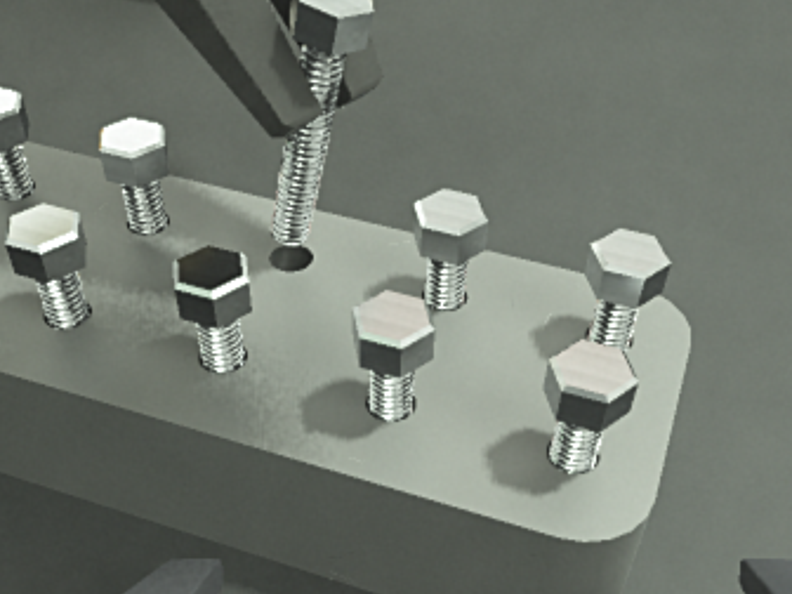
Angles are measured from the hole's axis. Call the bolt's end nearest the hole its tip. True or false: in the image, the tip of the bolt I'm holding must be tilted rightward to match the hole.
True
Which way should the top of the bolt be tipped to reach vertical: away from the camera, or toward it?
away
